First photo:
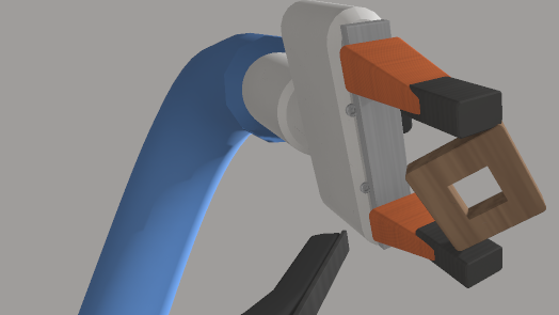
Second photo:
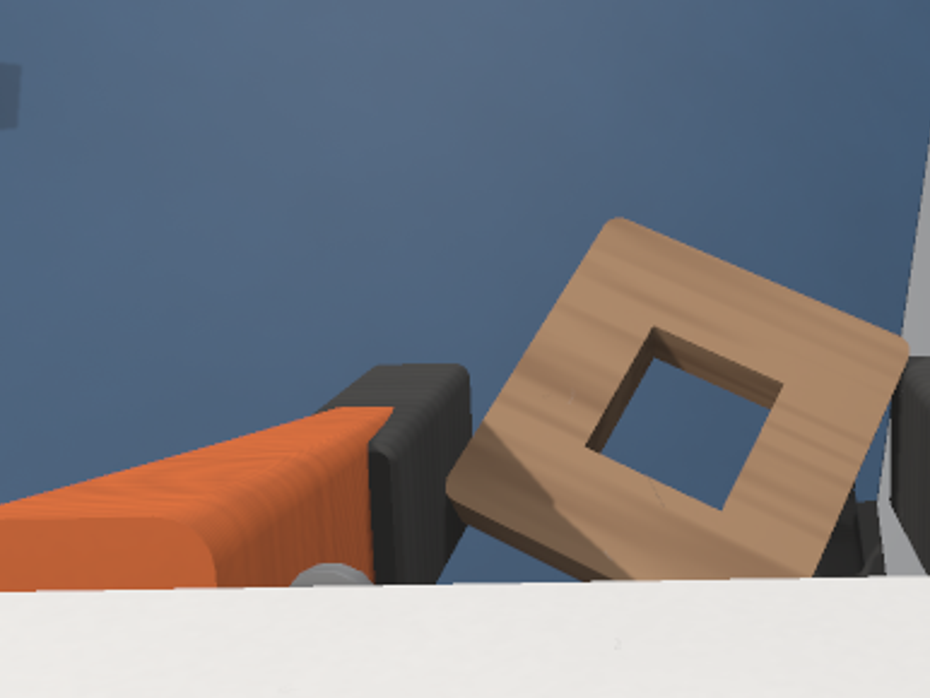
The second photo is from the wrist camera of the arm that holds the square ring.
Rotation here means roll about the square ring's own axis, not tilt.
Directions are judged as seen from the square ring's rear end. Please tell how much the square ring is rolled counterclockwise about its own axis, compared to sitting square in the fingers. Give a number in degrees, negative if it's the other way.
-27
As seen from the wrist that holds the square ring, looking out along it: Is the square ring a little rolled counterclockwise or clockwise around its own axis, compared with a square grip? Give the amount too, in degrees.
clockwise, 27°
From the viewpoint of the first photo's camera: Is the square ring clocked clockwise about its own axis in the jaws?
no
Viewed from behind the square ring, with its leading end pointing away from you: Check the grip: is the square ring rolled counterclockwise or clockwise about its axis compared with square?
clockwise
